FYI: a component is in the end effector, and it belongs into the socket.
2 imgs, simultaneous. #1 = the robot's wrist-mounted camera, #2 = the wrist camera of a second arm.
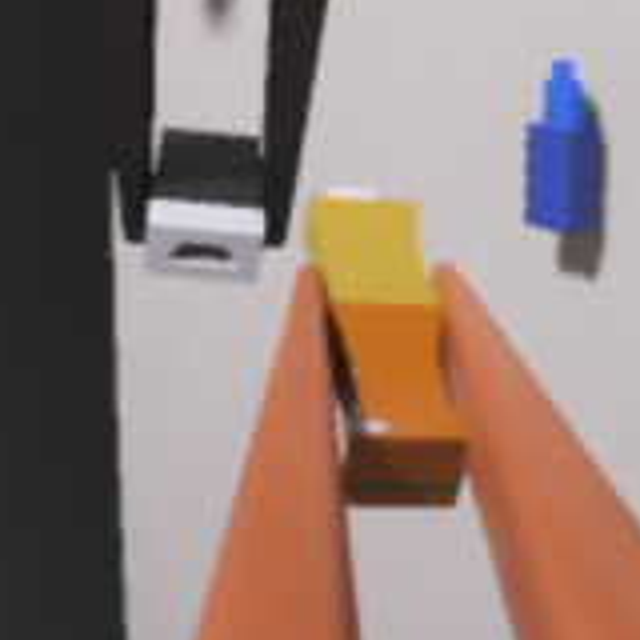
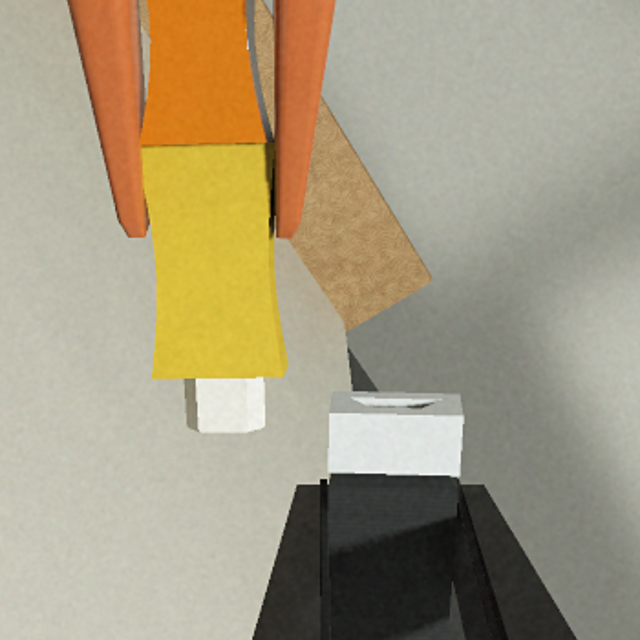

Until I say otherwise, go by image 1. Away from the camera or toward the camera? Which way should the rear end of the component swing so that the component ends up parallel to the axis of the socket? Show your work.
If it were straight, the component would be seen about 26° from end-on
It's seen about 34° from end-on
Its rear end leans 34 - 26 = 8° away from the camera, so its tip points toward the camera
So: Toward

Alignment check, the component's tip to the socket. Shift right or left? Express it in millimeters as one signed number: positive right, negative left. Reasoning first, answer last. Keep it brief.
Tip at [354, 194], socket at [203, 254]
Gap along the axis ≈ 0.4 mm
Pushed straight in, it lands at [354, 193]
Its miss has a component of 155.1 px right
Scale that way ≈ 8.34 px/mm
Offset = 155.1 / 8.34 = 18.6 mm
So: -18.6

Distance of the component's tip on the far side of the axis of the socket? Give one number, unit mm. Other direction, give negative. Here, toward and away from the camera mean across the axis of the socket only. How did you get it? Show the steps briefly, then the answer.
Image 1: tip at [354, 194], socket at [203, 254]
Image 2: tip at [224, 430], socket at [396, 403]
Let g be the gap along the axis, d the offset away from image 1's camera, and s the offset to the right in image 1
s ≈ 18.6 mm
In image 1 it looks -8.0 mm out along the axis: 0.47 g + 0.88 d - 0.12 s = -8.0
In image 2 it looks -3.2 mm out along the axis: 0.94 g + 0.34 d - 0.07 s = -3.2
Solving: g = 0.4 mm, d = -6.8 mm
So: -6.8

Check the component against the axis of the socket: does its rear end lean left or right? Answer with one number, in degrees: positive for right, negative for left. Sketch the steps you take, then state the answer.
Tip at [354, 194]
30 mm back along its center line: [383, 359]
If it were straight, that would be at [380, 325]
The difference has a component of 2.8 px right
At about 10.17 px/mm, that's 2.8 / 10.17 = 0.3 mm
Its rear end leans asin(0.3 / 30) = 1° that way, so its tip points left
So: 1
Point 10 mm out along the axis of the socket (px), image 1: [200, 295]
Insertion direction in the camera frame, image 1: [-0.02, -0.36, 0.93]
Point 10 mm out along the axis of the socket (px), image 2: [399, 311]
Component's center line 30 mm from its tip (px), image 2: [208, 106]
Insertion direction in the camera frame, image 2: [0.00, 0.89, 0.45]
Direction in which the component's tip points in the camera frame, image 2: [0.02, 0.94, 0.33]
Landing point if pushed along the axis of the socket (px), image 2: [225, 433]

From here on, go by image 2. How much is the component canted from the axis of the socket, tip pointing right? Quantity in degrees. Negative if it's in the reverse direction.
1

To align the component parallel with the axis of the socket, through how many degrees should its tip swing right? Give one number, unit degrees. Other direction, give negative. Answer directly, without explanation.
-1

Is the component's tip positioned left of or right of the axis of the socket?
Left
